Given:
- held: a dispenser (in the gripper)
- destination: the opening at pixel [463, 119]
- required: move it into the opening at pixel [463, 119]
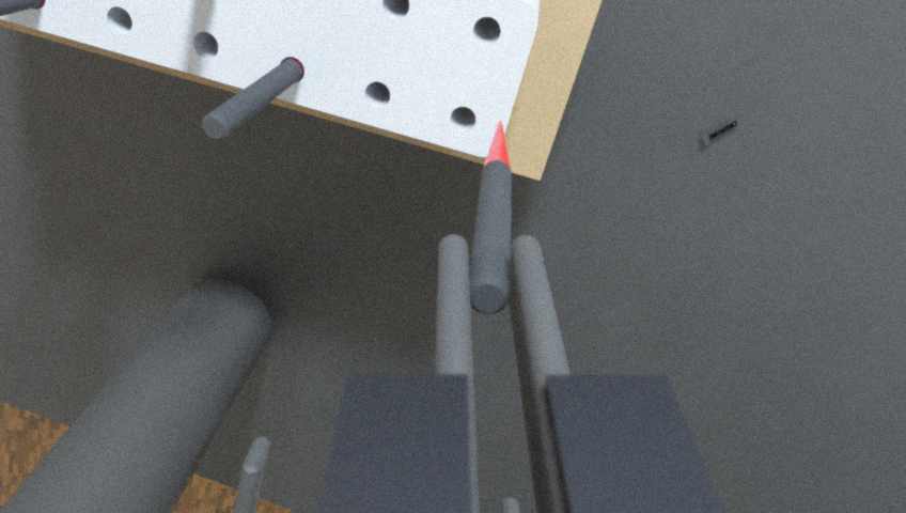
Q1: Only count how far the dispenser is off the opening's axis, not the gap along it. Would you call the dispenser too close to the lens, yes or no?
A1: Yes

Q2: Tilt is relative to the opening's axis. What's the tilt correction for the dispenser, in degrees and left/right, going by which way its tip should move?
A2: 2° right

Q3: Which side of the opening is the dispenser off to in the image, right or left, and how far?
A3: Right, 12.4 mm

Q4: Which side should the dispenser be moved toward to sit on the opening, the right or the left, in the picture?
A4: left

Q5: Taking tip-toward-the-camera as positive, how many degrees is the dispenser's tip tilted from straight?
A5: -3 degrees

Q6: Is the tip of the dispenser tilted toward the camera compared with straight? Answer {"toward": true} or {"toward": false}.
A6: {"toward": false}

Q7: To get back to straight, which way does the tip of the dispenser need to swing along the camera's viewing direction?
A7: Toward the camera
